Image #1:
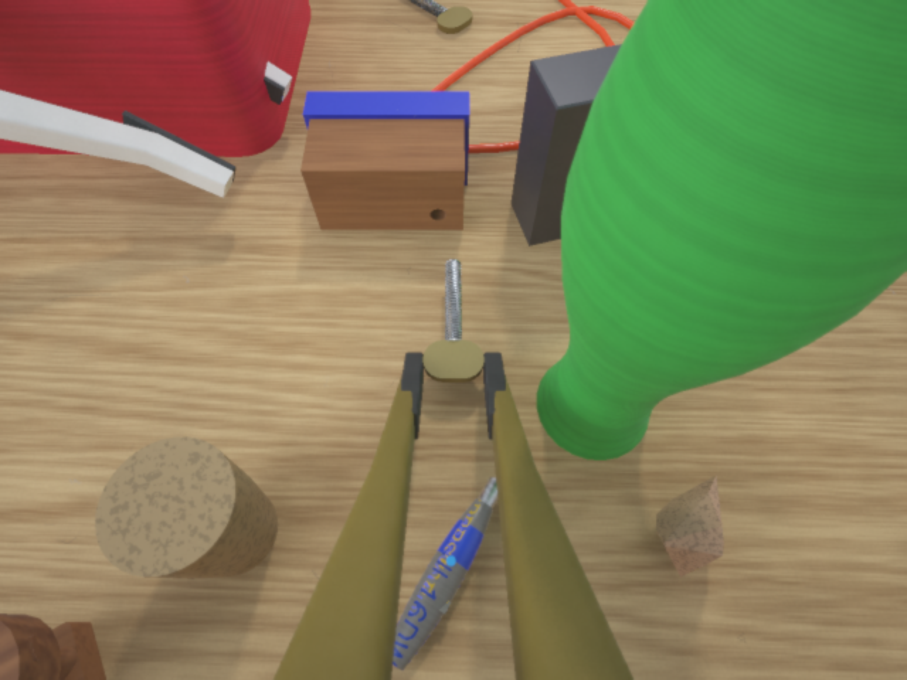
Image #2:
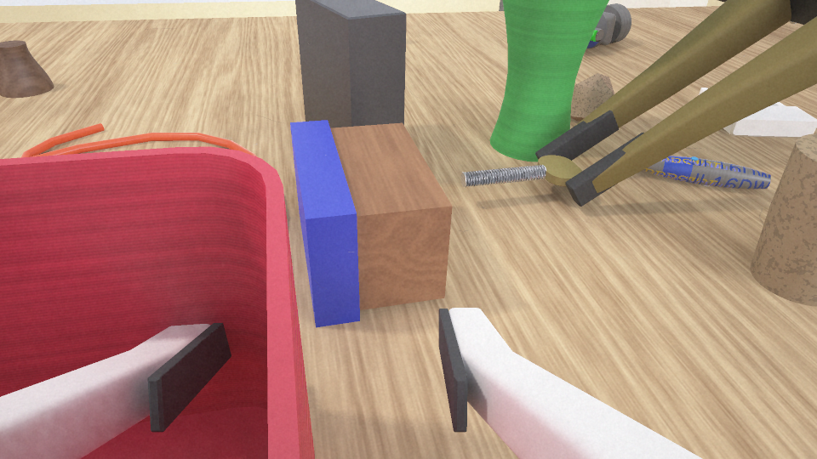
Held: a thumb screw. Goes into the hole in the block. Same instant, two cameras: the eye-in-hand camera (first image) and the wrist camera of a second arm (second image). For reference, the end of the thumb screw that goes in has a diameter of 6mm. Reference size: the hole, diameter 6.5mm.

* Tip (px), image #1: [453, 263]
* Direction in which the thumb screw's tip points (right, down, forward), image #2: [-0.97, 0.11, -0.21]
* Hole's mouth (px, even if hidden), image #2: [407, 193]
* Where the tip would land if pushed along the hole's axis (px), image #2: [403, 185]
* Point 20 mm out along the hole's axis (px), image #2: [460, 188]
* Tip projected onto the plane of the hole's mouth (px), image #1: [453, 214]
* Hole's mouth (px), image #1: [438, 214]
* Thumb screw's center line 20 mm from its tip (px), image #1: [453, 310]
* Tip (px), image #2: [463, 179]
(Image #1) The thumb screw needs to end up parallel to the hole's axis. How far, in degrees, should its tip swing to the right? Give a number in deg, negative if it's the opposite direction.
0
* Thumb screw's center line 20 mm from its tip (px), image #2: [512, 175]
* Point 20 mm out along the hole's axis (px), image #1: [437, 256]
